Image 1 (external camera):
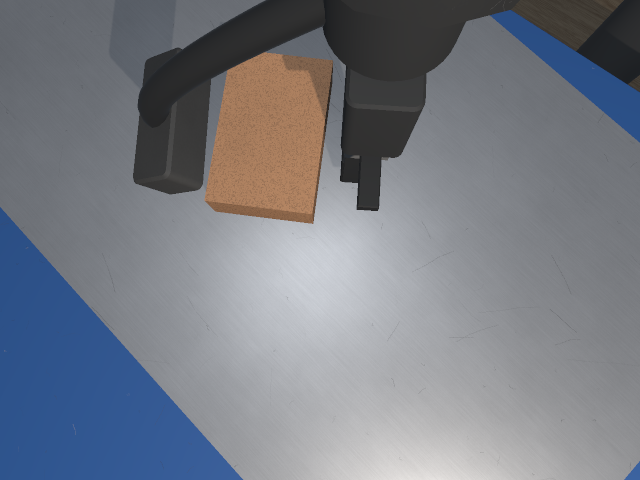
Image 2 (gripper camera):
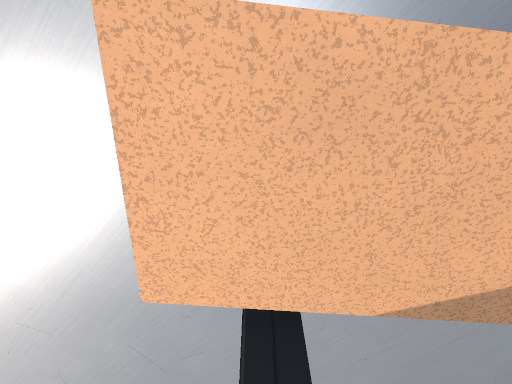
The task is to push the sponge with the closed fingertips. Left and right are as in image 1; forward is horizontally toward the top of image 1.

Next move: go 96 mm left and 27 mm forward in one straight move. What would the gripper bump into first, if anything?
The sponge
